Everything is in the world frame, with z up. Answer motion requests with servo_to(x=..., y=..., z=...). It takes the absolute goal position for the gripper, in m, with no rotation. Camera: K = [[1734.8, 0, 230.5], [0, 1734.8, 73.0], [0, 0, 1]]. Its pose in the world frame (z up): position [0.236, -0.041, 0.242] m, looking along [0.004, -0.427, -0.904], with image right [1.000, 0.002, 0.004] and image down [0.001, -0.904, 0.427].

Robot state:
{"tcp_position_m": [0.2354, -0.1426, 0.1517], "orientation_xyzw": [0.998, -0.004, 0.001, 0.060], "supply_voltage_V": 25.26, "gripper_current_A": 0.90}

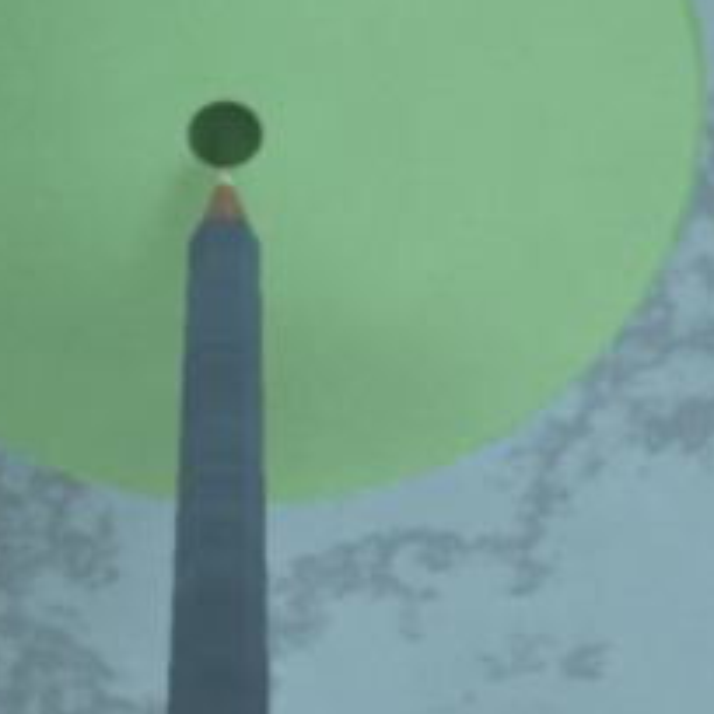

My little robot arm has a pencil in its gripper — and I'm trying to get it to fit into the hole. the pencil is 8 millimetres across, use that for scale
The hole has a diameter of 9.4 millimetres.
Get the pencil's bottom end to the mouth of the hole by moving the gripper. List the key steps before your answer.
Now at [0.2354, -0.1426, 0.1517]
Move by [0.0000, 0.0005, -0.0094]
x: 0.2354 + 0.0000 = 0.2354
y: -0.1426 + 0.0005 = -0.1421
z: 0.1517 - 0.0094 = 0.1423
So: servo_to(x=0.2354, y=-0.1421, z=0.1423)
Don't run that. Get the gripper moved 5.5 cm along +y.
servo_to(x=0.2354, y=-0.0876, z=0.1517)
